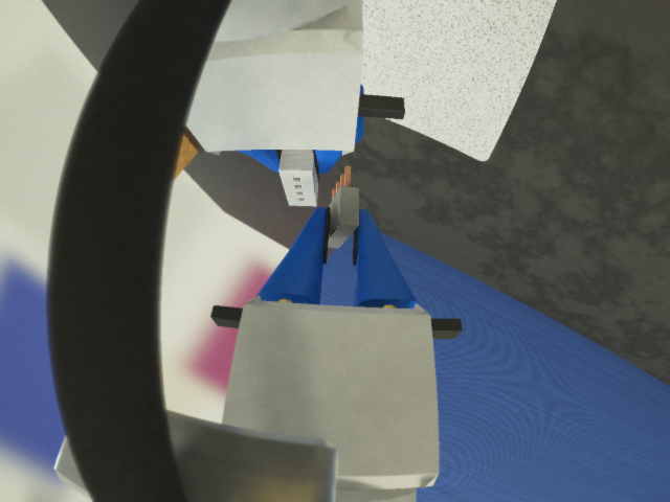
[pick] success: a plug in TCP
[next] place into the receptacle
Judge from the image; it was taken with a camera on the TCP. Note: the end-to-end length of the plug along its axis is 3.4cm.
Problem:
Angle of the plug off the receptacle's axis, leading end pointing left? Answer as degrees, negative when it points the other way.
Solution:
1
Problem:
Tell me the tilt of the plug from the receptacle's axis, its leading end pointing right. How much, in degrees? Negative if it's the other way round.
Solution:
-1
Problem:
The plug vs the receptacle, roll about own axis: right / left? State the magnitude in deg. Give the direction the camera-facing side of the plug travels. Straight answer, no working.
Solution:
Right, 15°
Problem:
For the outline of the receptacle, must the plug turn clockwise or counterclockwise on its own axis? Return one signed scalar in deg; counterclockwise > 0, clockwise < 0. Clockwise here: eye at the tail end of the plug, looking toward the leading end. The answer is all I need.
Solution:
15
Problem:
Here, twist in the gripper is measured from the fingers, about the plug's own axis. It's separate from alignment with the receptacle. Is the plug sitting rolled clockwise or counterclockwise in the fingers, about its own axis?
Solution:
Clockwise
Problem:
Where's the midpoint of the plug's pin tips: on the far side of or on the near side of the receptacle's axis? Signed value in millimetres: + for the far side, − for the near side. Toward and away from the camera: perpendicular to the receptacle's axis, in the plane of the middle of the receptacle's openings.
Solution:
-16.2
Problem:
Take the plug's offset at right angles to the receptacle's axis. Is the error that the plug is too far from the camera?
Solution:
No
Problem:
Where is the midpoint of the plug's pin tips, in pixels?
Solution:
(340, 179)
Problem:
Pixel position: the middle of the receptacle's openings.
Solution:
(299, 190)
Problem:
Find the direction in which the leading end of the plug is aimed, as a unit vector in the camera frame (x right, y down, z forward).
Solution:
[0.03, -0.95, 0.31]
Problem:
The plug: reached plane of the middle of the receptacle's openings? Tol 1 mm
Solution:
Yes
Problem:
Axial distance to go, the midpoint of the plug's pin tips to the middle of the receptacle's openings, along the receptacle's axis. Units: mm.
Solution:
0.3 mm
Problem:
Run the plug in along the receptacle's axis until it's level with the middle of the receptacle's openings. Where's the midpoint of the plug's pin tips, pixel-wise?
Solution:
(340, 178)
